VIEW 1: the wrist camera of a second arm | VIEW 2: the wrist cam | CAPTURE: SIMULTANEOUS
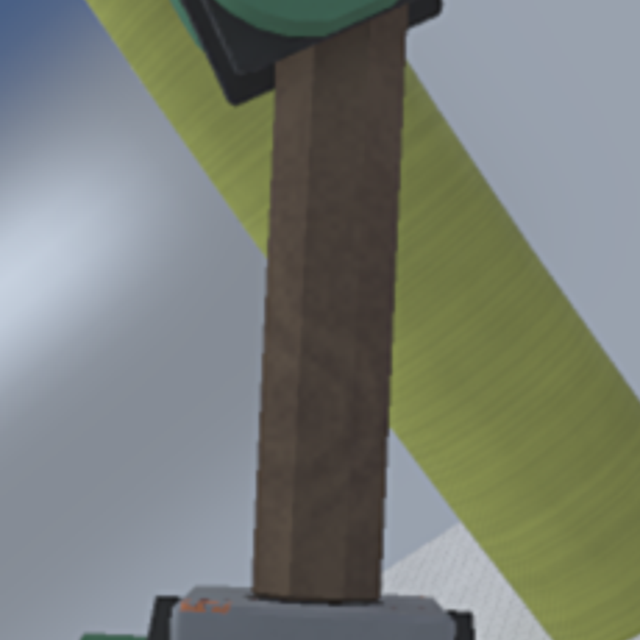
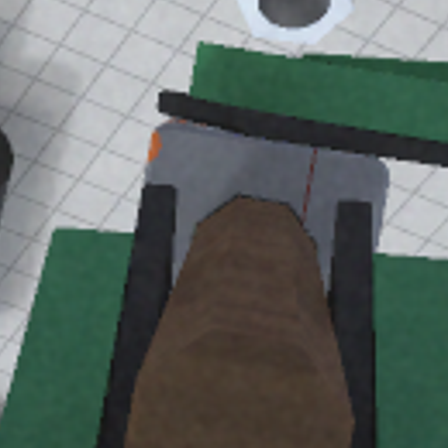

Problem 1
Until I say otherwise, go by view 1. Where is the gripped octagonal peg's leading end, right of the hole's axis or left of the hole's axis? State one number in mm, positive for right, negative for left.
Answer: 0.1
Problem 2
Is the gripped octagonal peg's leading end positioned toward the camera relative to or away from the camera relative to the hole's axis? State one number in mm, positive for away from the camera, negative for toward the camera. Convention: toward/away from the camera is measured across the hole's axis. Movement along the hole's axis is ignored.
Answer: 0.0
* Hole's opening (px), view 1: (313, 599)
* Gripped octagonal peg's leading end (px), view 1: (316, 597)
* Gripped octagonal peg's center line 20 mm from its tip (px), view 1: (330, 275)
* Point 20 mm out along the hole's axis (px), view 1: (328, 277)
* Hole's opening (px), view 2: (252, 260)
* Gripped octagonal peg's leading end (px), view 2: (252, 258)
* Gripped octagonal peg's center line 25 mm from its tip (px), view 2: (249, 299)
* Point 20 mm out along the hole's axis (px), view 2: (249, 292)
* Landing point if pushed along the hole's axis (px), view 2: (252, 258)
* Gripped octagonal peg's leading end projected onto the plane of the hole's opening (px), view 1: (315, 599)
